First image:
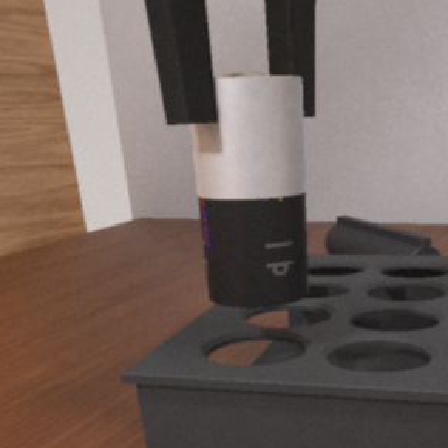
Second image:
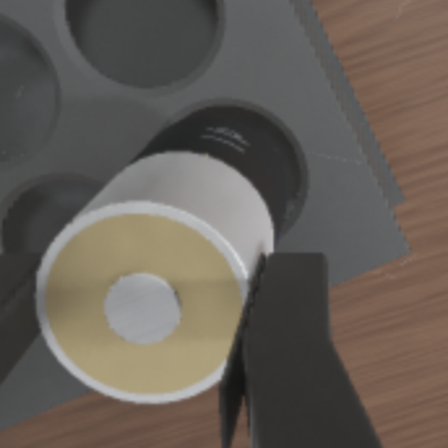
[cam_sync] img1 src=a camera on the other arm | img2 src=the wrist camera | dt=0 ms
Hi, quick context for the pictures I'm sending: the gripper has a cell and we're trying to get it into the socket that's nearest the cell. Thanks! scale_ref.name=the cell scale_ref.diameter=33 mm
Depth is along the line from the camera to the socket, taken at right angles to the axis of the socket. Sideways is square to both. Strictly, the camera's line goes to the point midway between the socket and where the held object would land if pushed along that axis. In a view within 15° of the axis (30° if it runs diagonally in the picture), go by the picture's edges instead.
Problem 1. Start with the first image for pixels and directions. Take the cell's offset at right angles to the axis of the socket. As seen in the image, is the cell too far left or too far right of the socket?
Too far right
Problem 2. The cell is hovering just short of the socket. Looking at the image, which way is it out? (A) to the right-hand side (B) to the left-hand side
A
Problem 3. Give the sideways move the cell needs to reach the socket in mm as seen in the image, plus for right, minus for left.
-2 mm
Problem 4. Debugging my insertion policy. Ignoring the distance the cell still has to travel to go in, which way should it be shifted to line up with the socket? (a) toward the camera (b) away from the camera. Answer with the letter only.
b
